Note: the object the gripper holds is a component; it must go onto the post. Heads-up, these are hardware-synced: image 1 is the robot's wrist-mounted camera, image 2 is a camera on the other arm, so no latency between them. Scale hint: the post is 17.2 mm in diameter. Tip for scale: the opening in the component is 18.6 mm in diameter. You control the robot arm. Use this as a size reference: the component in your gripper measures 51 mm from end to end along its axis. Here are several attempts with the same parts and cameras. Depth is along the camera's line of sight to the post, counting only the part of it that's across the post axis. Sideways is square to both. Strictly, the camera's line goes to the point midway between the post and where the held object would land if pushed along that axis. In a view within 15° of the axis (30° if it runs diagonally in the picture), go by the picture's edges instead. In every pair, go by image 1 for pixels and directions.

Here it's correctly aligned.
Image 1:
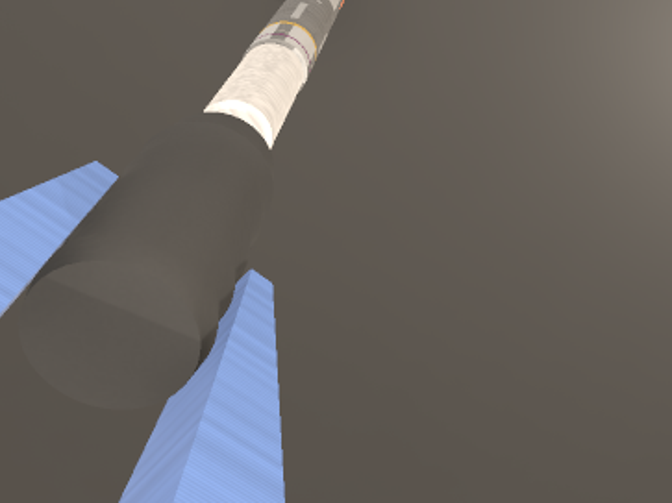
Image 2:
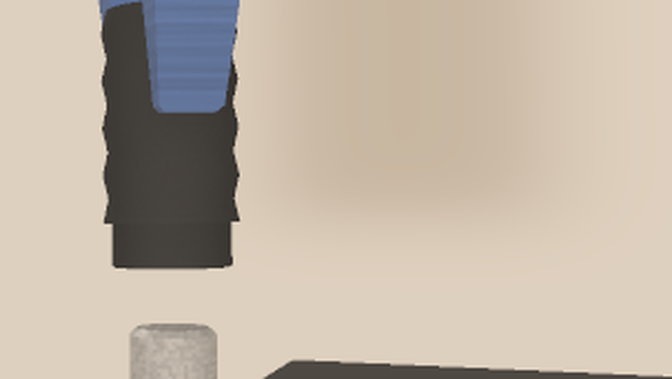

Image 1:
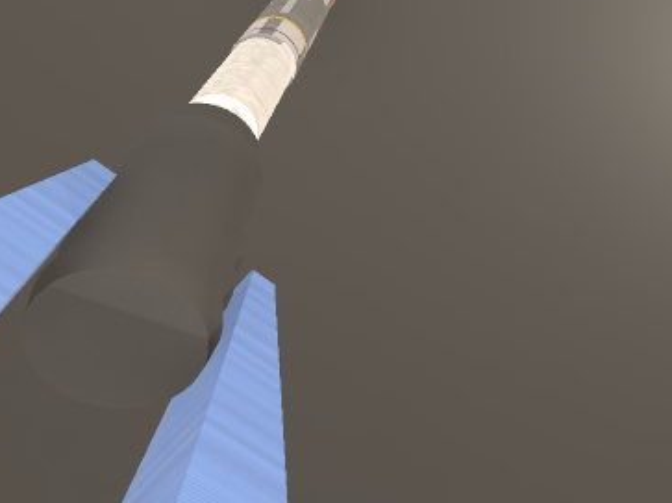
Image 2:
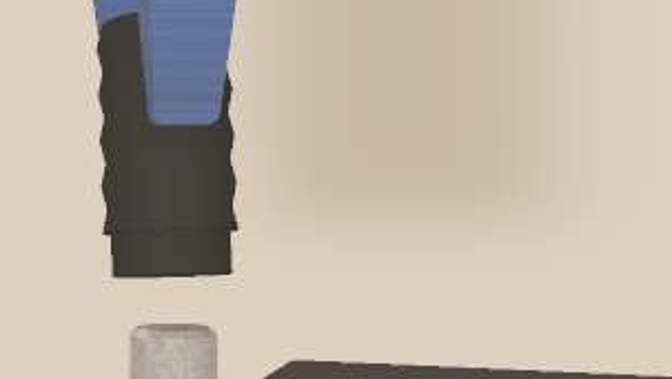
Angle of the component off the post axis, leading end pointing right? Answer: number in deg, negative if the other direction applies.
-4

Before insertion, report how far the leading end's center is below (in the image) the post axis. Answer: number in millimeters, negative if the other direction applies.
0
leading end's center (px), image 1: [202, 154]
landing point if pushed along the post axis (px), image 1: [216, 132]

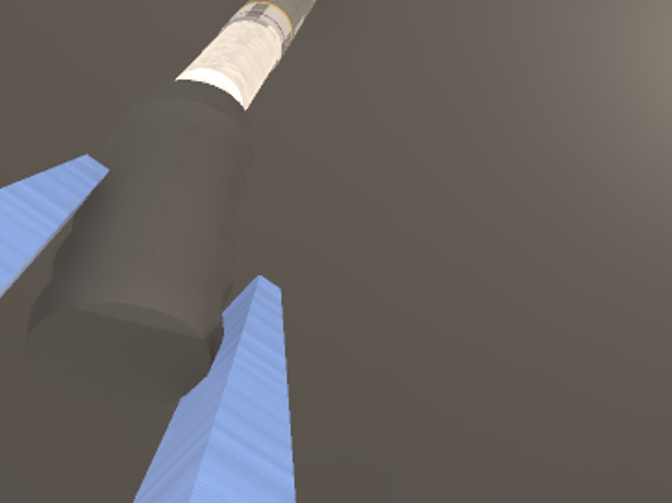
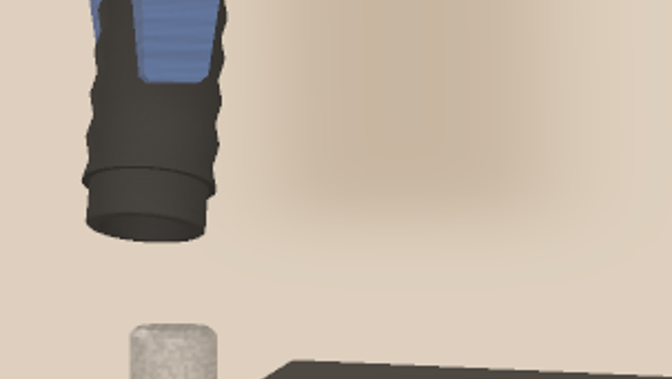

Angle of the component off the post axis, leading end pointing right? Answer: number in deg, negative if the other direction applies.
-4

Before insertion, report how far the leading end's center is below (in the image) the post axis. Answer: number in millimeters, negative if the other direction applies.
-4
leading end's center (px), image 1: [191, 126]
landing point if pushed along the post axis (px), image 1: [218, 91]

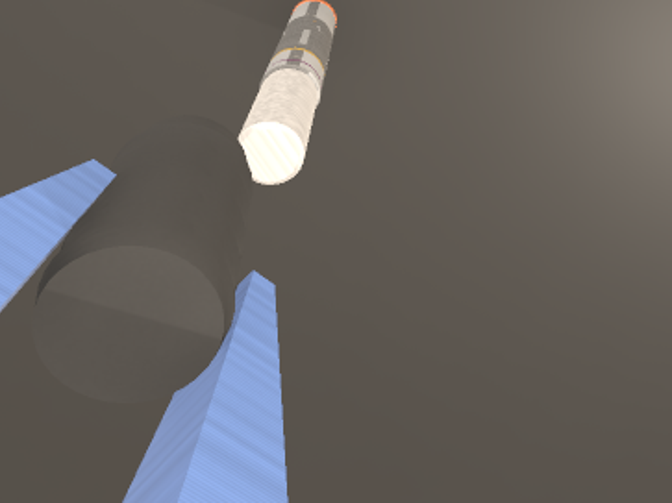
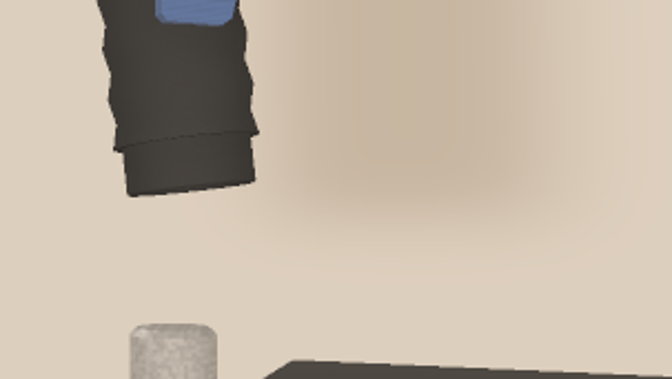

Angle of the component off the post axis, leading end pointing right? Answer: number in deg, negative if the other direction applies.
-4

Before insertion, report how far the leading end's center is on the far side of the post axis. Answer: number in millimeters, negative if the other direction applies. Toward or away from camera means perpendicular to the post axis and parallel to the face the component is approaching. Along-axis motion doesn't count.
-5
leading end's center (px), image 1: [188, 168]
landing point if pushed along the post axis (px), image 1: [217, 117]

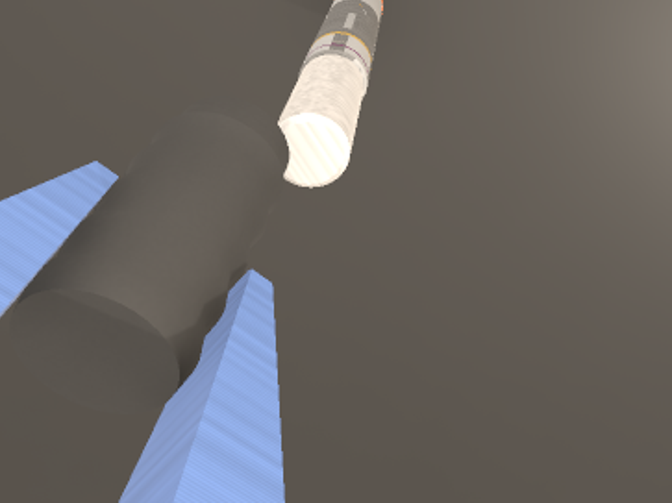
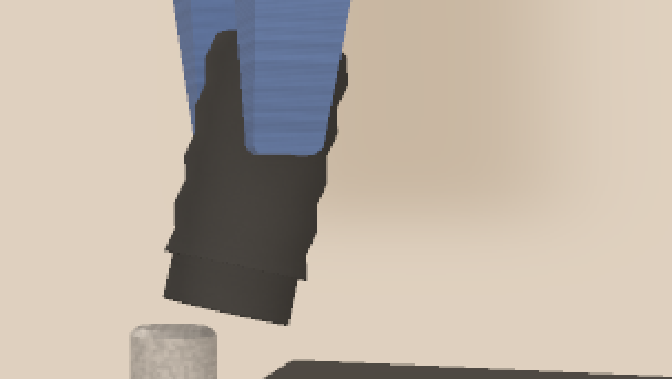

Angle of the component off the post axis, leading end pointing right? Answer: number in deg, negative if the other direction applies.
3
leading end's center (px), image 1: [233, 145]
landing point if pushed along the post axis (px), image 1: [238, 136]
